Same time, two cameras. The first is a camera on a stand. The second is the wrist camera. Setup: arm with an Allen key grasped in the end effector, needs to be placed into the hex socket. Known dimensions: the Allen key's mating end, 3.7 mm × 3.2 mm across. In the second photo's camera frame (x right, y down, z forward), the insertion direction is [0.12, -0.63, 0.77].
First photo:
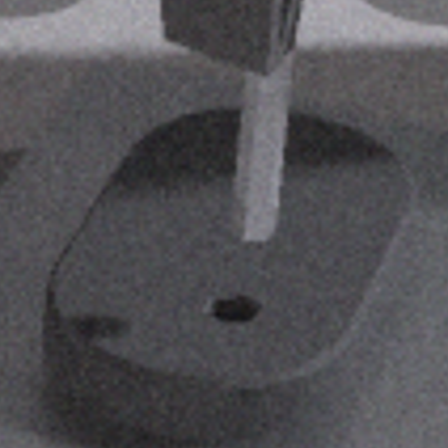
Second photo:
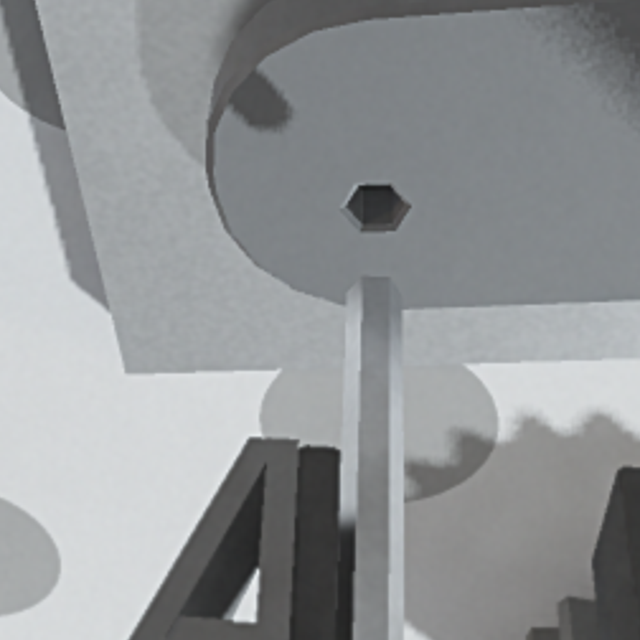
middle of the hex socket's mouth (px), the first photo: (232,307)
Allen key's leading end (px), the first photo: (252,232)
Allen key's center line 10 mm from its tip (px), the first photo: (263,127)
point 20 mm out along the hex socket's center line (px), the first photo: (252,100)
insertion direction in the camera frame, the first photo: [-0.02, 0.83, 0.55]
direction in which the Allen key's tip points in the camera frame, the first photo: [-0.02, 0.83, 0.55]
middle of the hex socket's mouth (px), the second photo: (375,208)
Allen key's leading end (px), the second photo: (374,292)
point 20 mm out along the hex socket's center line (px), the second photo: (372,413)
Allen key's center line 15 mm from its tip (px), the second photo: (372,459)
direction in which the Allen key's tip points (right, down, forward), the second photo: [0.12, -0.63, 0.77]
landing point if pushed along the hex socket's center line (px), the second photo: (375,220)
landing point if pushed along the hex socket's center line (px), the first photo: (244,310)
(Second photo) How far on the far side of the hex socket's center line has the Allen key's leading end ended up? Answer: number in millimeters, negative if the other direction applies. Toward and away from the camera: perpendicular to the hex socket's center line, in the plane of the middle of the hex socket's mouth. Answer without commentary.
1.1
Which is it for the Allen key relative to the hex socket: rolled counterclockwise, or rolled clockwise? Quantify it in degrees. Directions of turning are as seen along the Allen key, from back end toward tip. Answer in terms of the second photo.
8° clockwise
